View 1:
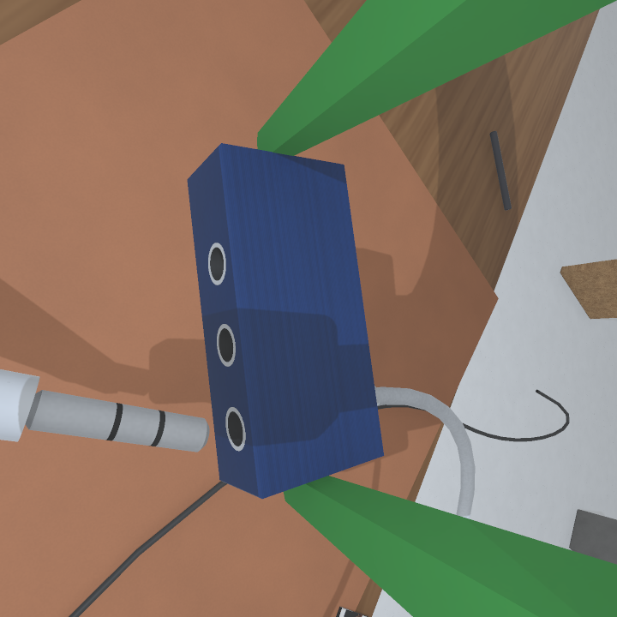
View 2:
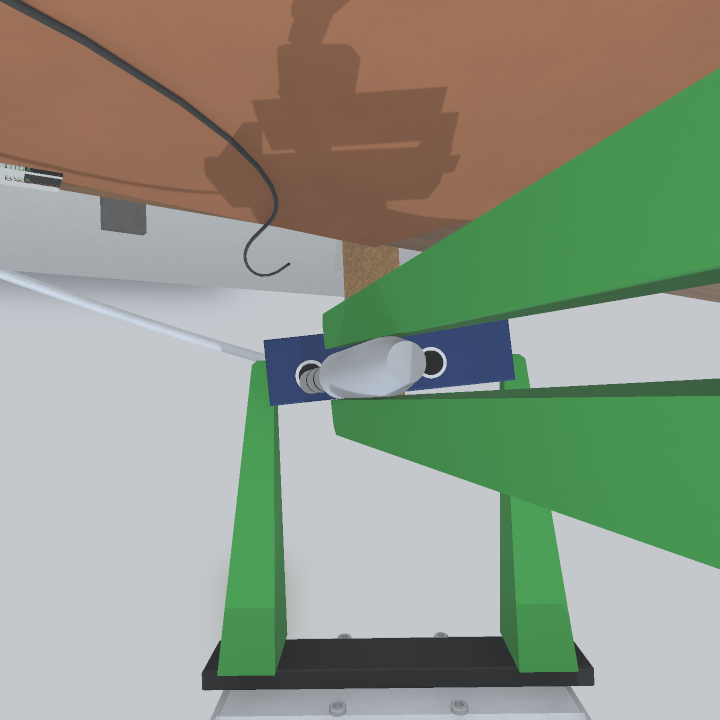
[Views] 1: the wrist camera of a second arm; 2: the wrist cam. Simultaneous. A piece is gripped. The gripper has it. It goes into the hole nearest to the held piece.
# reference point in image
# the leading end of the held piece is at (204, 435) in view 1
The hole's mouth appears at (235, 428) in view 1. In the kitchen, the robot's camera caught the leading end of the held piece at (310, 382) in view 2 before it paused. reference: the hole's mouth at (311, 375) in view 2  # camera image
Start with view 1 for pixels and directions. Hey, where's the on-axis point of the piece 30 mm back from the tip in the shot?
(28, 408)

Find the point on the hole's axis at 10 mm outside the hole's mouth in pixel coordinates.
(188, 440)

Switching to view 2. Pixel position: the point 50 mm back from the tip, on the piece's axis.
(373, 368)

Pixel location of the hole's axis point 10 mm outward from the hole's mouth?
(306, 375)

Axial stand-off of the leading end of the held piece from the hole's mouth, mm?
7.4 mm

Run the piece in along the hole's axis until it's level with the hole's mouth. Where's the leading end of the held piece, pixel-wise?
(313, 381)

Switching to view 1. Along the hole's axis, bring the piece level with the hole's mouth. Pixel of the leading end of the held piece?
(239, 427)

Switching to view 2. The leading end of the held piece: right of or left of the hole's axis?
right
